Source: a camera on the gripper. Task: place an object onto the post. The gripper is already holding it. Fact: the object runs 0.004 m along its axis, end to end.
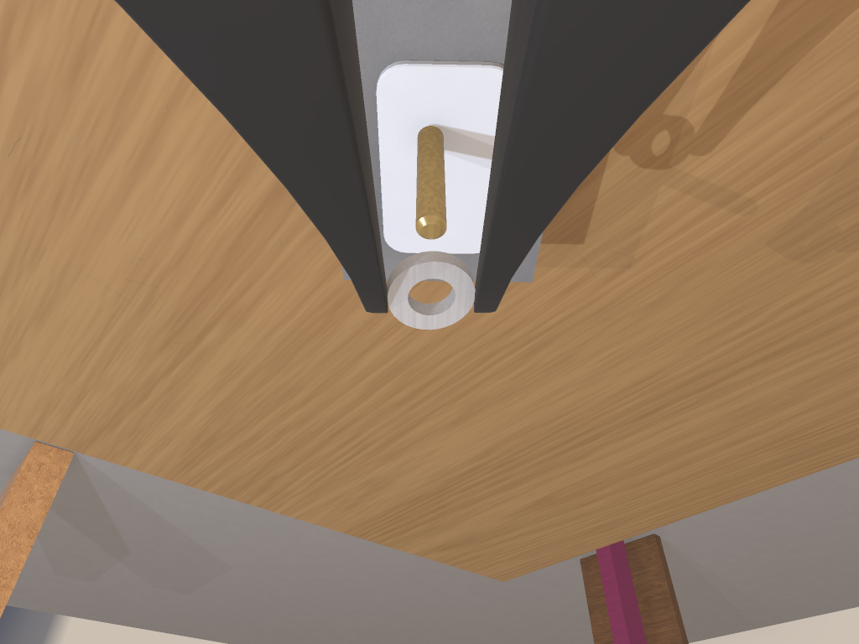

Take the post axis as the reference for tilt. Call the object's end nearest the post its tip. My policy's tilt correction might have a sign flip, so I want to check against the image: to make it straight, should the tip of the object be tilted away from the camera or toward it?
The tip should be tilted toward the camera.

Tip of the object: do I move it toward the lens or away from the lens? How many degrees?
Toward the lens, 6°

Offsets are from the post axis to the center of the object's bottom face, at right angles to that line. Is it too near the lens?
No

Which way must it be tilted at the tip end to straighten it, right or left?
right

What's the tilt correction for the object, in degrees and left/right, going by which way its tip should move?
5° right

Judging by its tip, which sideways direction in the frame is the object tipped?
Left
